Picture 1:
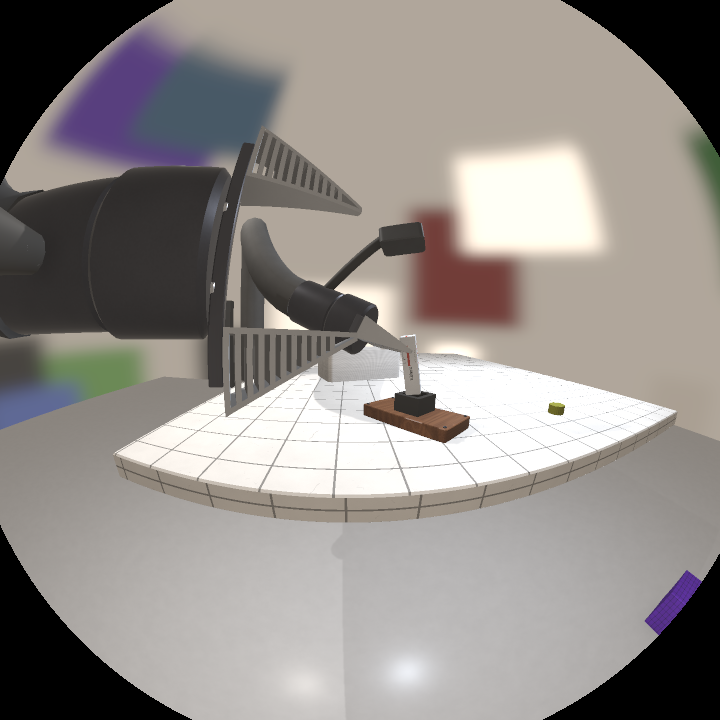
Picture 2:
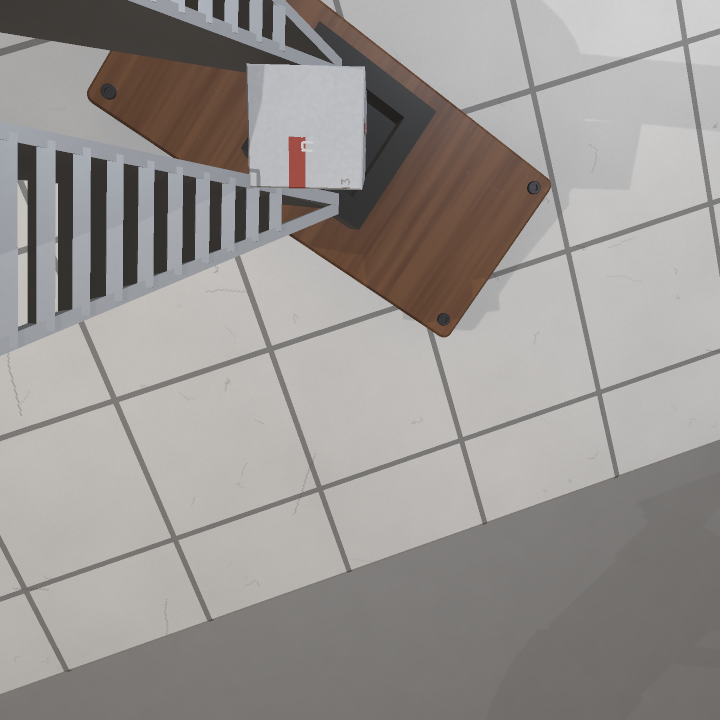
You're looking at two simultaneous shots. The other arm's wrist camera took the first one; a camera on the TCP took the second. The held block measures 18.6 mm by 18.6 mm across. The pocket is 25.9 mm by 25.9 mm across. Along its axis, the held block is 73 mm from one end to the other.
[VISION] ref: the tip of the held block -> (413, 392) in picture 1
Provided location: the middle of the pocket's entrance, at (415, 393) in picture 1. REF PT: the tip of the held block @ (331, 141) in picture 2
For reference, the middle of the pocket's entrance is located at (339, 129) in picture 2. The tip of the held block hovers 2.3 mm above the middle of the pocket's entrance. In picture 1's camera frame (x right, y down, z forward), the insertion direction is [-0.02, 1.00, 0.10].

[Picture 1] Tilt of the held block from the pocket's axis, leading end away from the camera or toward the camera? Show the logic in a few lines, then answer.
If it were straight, the held block would be seen about 76° from end-on
It's seen about 72° from end-on
Its back end leans 76 - 72 = 4° toward the camera, so its leading end points away from the camera
Answer: away
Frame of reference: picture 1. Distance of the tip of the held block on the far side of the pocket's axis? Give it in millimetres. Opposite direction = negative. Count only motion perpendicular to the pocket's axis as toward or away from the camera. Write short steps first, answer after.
Leading end at (413, 392), pocket at (415, 393)
Gap along the axis ≈ 2.3 mm
Pushed straight in, it lands at (413, 394)
Its miss has a component of 0.6 px toward the camera
Scale that way ≈ 0.18 px/mm
Offset = 0.6 / 0.18 = 3.3 mm
Answer: -3.3
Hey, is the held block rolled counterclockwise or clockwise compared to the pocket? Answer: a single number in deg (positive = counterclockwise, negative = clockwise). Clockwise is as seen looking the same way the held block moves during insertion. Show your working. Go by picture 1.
Across its leading end, its midline runs from (406, 392) to (420, 391)
Matched to the pocket, that would run from (408, 391) to (419, 393)
So it's rolled about 33° counterclockwise
Answer: +33
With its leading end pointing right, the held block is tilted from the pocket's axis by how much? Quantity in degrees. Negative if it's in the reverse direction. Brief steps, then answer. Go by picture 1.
Leading end at (413, 392)
50 mm back along its center line: (409, 354)
If it were straight, that would be at (415, 353)
The difference has a component of 5.8 px left
At about 0.8 px/mm, that's 5.8 / 0.8 = 7.2 mm
Its back end leans asin(7.2 / 50) = 8° that way, so its leading end points right
Answer: +8
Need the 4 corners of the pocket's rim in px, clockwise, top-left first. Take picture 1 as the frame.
(401, 393), (413, 390), (429, 393), (417, 397)
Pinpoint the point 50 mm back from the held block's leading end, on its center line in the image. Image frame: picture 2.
(316, 134)
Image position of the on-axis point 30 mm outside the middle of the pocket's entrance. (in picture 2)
(352, 111)
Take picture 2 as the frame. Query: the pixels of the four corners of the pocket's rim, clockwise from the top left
(326, 58), (404, 117), (352, 197), (274, 141)
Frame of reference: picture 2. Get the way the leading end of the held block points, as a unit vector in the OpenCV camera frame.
[0.01, -0.31, 0.95]
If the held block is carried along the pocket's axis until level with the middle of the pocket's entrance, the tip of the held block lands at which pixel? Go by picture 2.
(331, 142)
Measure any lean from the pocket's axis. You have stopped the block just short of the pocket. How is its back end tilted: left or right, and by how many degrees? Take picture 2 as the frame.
Left, 8°
